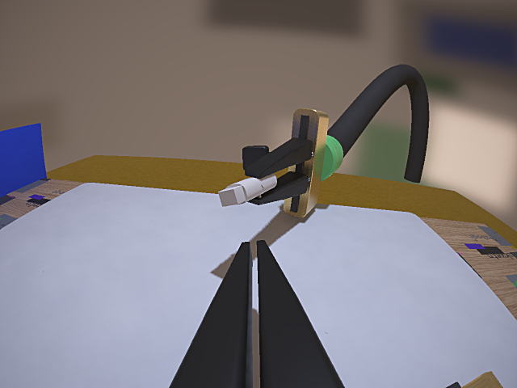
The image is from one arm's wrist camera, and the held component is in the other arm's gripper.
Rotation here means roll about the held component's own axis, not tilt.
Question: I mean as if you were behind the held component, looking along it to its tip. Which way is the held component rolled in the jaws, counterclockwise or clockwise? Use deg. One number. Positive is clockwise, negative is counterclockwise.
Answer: 22.5

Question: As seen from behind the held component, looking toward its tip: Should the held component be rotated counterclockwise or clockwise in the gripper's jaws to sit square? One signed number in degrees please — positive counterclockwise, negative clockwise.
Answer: 22.5
